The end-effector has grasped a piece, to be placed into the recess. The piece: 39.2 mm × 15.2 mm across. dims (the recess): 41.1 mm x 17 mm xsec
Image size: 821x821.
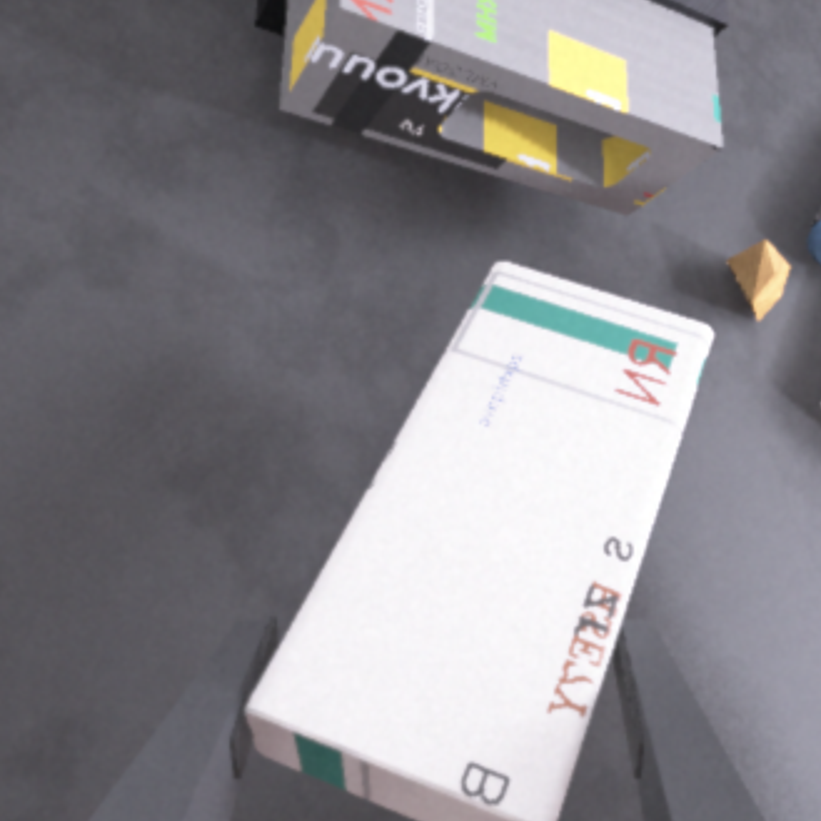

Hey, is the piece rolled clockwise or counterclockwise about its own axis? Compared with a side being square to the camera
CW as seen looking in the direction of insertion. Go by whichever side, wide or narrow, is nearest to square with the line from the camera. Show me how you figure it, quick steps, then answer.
Across its tip, its midline runs from (494, 289) to (702, 355)
Square to the camera, that would run from (496, 278) to (697, 364)
So it's rolled about 8° counterclockwise
Final answer: counterclockwise
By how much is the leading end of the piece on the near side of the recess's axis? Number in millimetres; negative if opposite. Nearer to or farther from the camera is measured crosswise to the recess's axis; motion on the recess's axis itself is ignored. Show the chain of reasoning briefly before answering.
Tip at (596, 321), recess at (547, 142)
Gap along the axis ≈ 40.7 mm
Pushed straight in, it lands at (589, 123)
Its miss has a component of 17.2 px to the near side
Scale that way ≈ 3.0 px/mm
Offset = 17.2 / 3.0 = 5.7 mm
Final answer: 5.7
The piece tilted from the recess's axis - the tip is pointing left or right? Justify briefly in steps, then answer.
Tip at (596, 321)
50 mm back along its center line: (496, 551)
If it were straight, that would be at (606, 612)
The difference has a component of 105.7 px left
At about 6.63 px/mm, that's 105.7 / 6.63 = 15.9 mm
Its back end leans asin(15.9 / 50) = 19° that way, so its tip points right
Final answer: right
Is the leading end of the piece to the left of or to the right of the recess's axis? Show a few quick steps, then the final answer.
Tip at (596, 321), recess at (547, 142)
Gap along the axis ≈ 40.7 mm
Pushed straight in, it lands at (589, 123)
Its miss has a component of 42.5 px right
Scale that way ≈ 5.23 px/mm
Offset = 42.5 / 5.23 = 8.1 mm
Final answer: right
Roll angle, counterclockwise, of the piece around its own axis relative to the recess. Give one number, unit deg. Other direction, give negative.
29
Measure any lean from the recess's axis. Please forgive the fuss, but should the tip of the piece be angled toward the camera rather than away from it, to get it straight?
Yes
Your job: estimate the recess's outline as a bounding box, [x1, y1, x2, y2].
[433, 86, 658, 189]
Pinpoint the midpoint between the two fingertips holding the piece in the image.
(445, 634)
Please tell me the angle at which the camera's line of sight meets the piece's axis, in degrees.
46
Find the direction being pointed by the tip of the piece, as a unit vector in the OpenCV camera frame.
[0.35, -0.70, 0.62]
